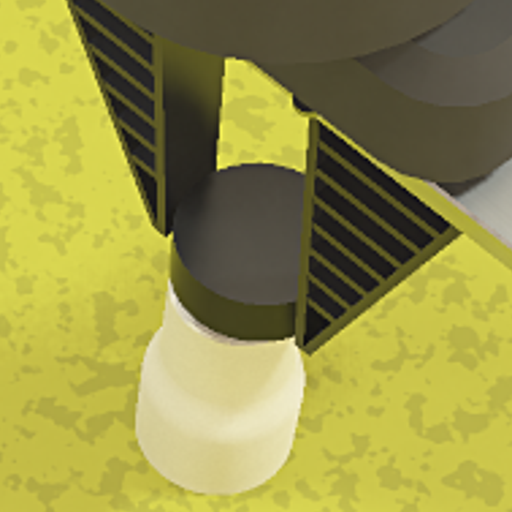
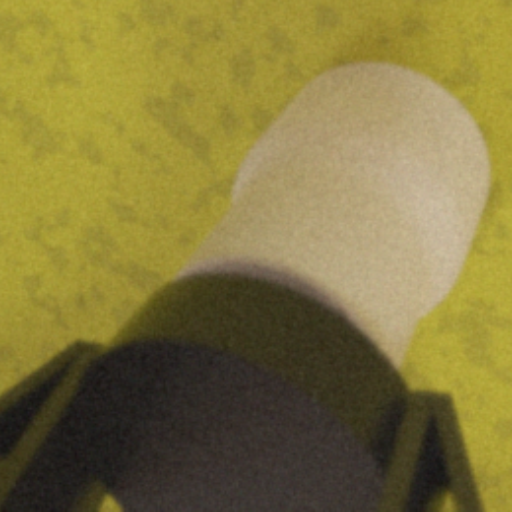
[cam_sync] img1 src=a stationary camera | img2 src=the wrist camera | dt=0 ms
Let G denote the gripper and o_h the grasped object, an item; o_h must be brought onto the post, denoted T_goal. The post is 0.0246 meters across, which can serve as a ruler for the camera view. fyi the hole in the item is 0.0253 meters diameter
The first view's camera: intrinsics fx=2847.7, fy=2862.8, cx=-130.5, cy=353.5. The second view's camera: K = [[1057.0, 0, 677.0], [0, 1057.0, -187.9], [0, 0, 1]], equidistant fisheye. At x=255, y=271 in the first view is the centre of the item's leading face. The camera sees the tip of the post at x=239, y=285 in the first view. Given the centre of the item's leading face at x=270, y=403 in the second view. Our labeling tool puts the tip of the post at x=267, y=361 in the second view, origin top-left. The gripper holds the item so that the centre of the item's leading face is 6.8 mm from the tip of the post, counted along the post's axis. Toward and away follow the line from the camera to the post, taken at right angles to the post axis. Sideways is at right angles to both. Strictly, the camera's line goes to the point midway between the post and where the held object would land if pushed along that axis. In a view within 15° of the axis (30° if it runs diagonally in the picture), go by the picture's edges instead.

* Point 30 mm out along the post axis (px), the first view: x=257, y=182
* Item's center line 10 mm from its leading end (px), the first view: x=260, y=236
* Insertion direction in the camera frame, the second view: [0.00, -0.13, 0.99]
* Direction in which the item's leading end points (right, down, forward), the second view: [0.03, -0.13, 0.99]
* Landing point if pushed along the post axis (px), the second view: x=292, y=362
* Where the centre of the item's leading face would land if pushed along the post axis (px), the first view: x=251, y=293
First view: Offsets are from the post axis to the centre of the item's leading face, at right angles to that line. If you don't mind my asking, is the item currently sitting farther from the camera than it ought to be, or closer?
closer
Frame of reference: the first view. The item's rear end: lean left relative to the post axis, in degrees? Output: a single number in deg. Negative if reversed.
+1
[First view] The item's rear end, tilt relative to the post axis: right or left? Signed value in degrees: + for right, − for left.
-1
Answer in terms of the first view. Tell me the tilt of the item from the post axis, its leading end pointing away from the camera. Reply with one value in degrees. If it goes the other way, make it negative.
-1
